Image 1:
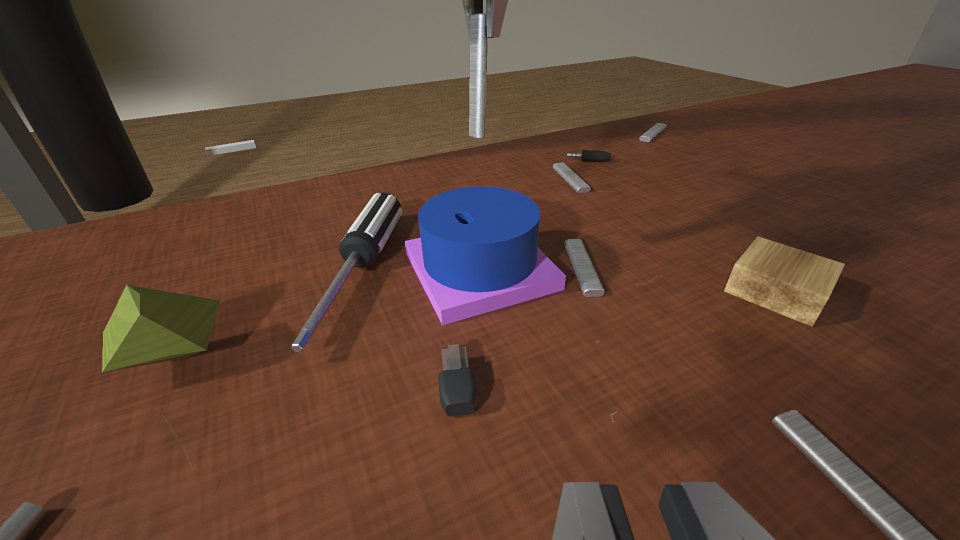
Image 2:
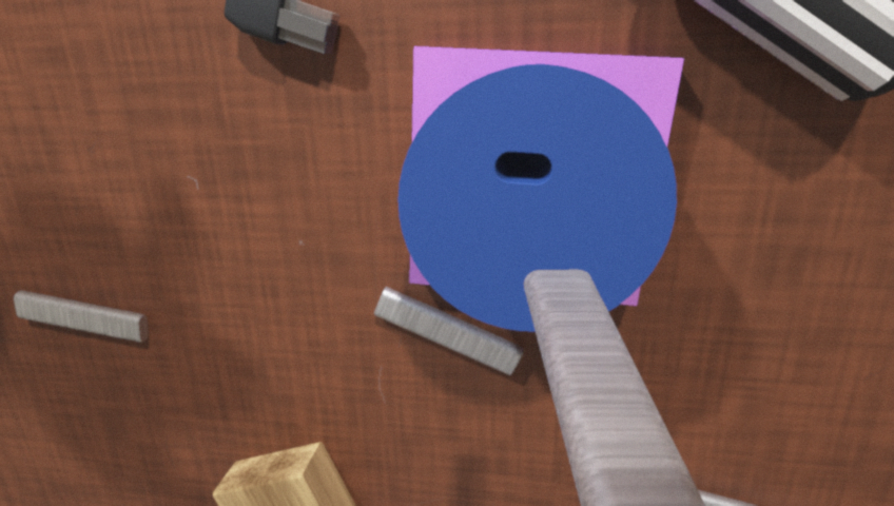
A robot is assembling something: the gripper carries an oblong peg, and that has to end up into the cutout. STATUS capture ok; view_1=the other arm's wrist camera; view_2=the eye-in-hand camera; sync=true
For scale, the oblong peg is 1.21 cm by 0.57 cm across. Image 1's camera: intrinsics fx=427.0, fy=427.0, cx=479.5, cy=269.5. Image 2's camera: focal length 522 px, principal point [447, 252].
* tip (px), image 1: [476, 137]
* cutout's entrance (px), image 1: [463, 217]
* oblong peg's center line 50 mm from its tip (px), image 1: [479, 26]
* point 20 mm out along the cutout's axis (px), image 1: [462, 184]
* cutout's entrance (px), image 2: [523, 168]
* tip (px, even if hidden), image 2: [557, 282]
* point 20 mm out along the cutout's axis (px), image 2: [522, 186]
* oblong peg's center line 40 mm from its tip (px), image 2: [627, 466]
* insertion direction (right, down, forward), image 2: [0.15, -0.34, 0.93]
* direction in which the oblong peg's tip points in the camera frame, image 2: [0.00, -0.45, 0.89]
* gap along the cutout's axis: 41.0 mm
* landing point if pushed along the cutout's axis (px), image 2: [549, 217]
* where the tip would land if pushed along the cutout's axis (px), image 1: [478, 207]

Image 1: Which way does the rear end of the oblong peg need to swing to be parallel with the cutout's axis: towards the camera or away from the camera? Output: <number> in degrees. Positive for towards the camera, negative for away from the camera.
11

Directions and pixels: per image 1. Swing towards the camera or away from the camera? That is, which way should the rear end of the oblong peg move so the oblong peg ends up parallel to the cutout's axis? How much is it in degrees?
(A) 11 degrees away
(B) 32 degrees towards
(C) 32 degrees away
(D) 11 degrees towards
D

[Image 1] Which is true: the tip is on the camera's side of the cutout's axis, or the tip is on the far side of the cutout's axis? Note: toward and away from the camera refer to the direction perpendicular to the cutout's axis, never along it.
far side

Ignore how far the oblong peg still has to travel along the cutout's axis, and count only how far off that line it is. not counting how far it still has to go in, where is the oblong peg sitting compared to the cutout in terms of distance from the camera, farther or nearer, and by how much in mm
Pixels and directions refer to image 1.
farther, 11.3 mm

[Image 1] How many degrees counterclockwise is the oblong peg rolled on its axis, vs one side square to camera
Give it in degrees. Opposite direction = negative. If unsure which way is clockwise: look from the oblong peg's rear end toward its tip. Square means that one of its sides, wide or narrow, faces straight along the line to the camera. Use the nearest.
24

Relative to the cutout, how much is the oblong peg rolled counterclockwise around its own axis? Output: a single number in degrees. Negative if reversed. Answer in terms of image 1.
2

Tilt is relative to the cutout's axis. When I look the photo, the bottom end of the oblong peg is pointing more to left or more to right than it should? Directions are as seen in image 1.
left

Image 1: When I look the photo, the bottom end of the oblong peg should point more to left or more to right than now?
right
